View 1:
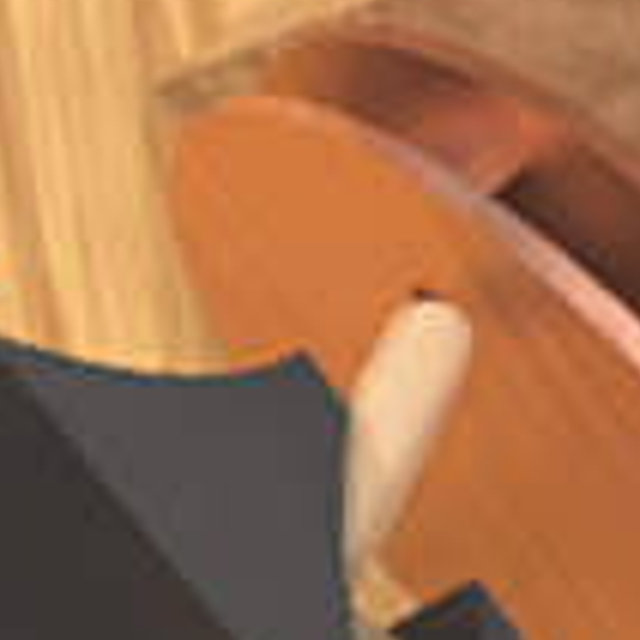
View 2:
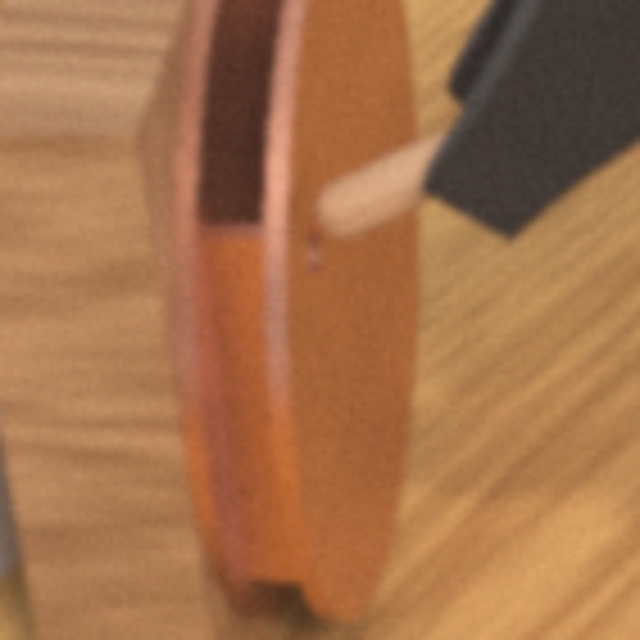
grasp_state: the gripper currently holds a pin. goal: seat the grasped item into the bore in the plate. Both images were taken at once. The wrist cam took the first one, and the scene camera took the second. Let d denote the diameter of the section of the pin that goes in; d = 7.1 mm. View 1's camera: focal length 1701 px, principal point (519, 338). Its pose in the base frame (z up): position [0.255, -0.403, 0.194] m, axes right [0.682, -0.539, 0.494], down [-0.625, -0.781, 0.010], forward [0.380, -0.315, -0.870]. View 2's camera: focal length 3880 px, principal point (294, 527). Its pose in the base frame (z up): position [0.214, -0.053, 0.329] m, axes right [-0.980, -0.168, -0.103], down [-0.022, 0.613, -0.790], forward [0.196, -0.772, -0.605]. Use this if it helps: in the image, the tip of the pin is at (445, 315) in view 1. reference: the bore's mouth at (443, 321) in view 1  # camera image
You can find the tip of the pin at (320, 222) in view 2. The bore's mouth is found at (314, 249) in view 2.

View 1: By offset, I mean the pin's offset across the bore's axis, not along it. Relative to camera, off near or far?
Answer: Near
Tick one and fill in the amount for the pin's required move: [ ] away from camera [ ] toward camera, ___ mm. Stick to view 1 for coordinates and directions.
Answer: Away from camera, 6 mm
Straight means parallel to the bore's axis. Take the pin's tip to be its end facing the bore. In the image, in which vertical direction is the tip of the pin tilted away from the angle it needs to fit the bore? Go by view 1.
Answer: Up
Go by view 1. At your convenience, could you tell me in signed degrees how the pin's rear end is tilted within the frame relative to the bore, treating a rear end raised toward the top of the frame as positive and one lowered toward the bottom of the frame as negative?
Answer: -16°
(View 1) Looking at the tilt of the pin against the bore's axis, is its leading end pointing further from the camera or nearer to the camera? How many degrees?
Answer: further, 21°
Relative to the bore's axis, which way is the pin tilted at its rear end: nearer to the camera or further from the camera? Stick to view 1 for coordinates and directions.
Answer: nearer
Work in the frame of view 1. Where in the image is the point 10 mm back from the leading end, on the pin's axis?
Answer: (399, 403)
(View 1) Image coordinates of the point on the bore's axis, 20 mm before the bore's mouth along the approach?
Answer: (267, 477)
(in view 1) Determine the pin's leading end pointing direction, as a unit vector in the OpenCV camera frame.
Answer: [0.33, -0.69, 0.65]
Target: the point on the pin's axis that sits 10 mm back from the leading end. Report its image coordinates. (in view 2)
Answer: (392, 187)
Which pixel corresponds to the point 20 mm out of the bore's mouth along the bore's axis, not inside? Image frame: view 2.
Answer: (475, 250)
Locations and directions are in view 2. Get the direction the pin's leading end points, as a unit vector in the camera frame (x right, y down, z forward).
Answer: [-0.87, 0.40, 0.30]
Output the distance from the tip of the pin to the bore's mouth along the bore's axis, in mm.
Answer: 2 mm
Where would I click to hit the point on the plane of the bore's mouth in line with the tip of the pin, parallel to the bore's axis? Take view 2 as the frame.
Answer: (307, 222)
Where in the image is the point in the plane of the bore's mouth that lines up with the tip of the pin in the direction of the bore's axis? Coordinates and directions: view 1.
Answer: (459, 303)
